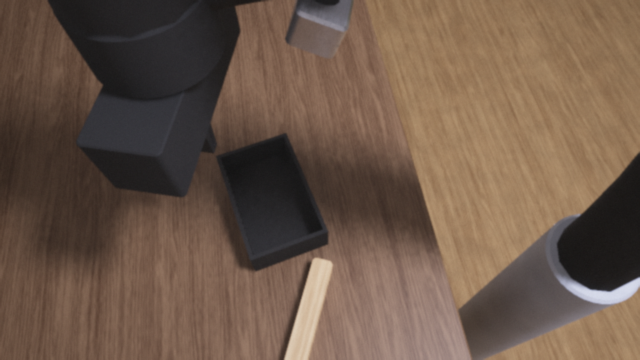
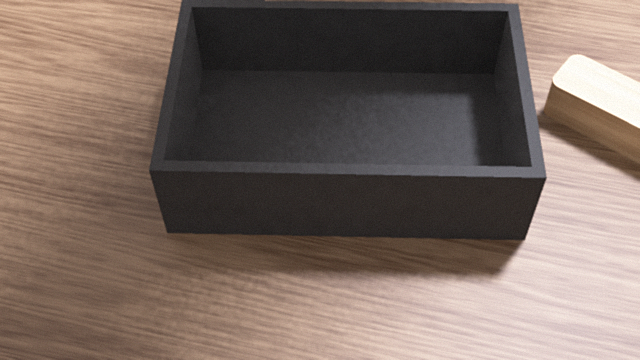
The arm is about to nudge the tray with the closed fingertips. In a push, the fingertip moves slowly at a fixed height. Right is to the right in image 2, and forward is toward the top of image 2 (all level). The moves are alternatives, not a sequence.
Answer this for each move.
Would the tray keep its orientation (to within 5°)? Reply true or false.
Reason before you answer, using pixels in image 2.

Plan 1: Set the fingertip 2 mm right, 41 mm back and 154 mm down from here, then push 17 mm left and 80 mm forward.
Center of mass: (346, 124)
Path: (411, 328) to (347, 122)
The line of the push goes through the center of mass.
That leaves almost no lever to turn it.
Answer: true

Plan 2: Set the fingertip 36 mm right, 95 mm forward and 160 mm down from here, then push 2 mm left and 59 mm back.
Center of mass: (346, 124)
Path: (471, 24) to (484, 138)
Looking along the push, its line passes 49 mm left of the center of mass.
Pushing on the left turns it clockwise.
Answer: false

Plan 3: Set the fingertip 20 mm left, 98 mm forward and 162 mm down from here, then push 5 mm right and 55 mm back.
Center of mass: (346, 124)
Path: (330, 25) to (345, 130)
The line of the push goes through the center of mass.
That leaves almost no lever to turn it.
Answer: true
